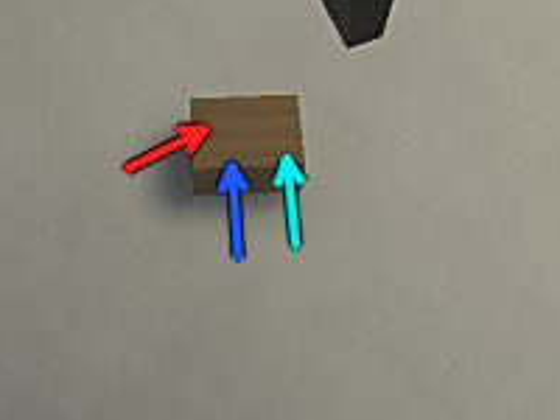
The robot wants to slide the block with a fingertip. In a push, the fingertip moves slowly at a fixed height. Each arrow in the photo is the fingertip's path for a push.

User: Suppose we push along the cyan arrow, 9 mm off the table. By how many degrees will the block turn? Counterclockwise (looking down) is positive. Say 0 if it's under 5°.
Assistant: 33
